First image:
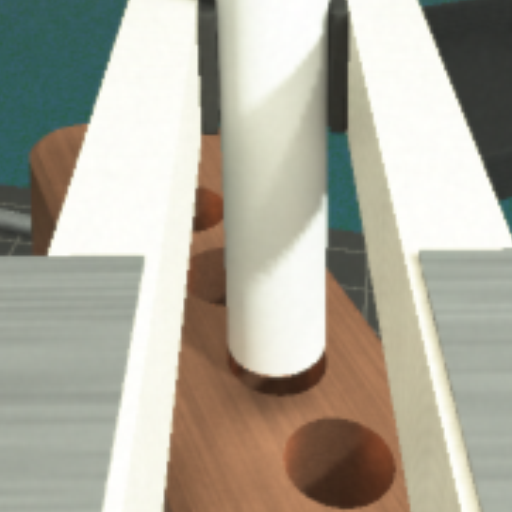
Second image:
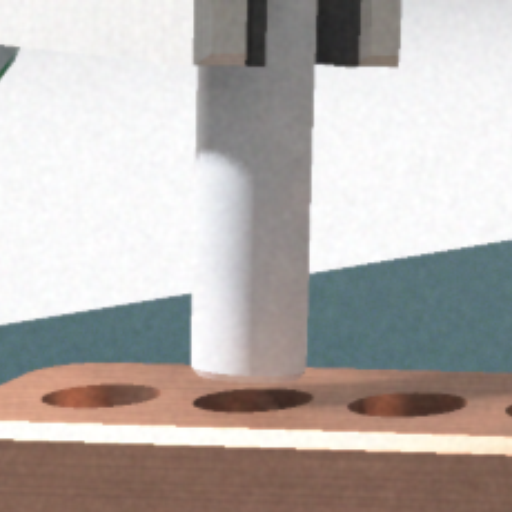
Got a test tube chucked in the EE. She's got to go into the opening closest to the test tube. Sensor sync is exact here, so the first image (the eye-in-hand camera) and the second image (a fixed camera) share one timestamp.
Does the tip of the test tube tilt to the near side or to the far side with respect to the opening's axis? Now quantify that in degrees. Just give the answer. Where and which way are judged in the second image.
near side, 2.1°
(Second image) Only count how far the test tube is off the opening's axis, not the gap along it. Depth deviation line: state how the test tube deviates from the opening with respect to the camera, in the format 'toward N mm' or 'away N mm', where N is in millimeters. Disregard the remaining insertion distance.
away 0.8 mm
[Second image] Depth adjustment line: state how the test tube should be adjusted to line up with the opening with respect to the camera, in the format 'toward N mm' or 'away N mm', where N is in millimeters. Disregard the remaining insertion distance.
toward 0.8 mm
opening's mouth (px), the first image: [277, 358]
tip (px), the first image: [276, 346]
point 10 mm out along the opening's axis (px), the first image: [282, 307]
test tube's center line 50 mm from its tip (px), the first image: [272, 47]
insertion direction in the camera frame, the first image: [-0.07, 0.90, 0.43]
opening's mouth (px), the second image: [253, 400]
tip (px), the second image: [248, 374]
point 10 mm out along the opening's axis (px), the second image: [248, 323]
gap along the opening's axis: 3.2 mm
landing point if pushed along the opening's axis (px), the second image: [250, 399]
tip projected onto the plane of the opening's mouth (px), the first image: [275, 362]
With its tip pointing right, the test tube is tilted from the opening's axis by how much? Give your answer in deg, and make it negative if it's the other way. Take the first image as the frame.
5.2
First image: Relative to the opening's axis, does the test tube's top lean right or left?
left
